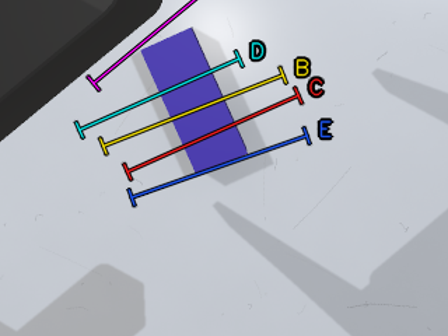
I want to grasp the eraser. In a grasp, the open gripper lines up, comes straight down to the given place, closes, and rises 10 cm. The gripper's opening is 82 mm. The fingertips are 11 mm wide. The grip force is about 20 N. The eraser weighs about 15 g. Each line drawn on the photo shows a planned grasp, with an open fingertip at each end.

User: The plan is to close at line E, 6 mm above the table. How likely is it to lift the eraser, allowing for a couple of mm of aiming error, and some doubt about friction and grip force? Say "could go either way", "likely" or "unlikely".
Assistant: likely
